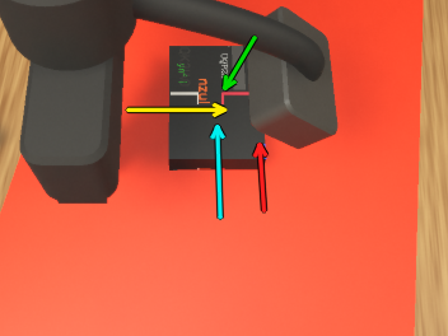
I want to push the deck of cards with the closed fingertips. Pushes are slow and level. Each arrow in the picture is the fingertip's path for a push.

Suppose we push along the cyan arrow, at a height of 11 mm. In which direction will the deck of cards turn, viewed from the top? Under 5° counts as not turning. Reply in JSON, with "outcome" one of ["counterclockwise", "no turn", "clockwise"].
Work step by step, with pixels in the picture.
The push goes from (220, 217) to (217, 126).
In the picture, it goes mostly up.
The center of mass is at (214, 106).
The push's line passes through the center of mass.
Pushing up, through the center of mass, slides it with almost no turn.
Answer: {"outcome": "no turn"}
